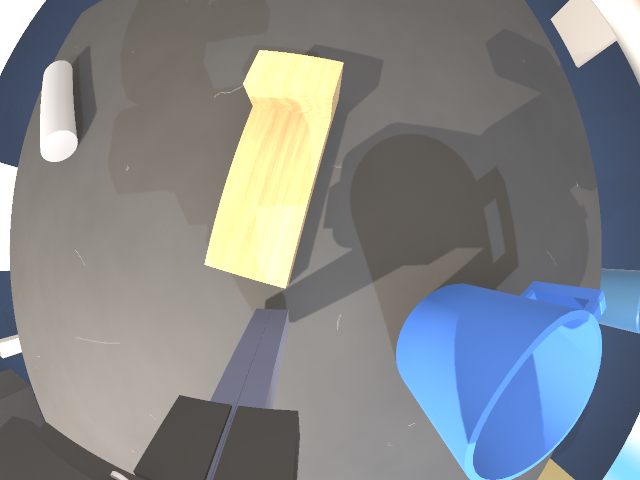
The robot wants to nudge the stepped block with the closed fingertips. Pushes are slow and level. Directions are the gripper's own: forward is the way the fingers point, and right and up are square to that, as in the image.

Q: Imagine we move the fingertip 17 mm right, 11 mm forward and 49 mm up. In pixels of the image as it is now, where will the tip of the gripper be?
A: (301, 233)

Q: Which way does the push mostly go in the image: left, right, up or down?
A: up

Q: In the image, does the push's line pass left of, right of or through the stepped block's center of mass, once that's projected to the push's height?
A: Right of it

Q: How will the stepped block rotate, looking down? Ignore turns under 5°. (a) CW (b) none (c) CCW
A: c
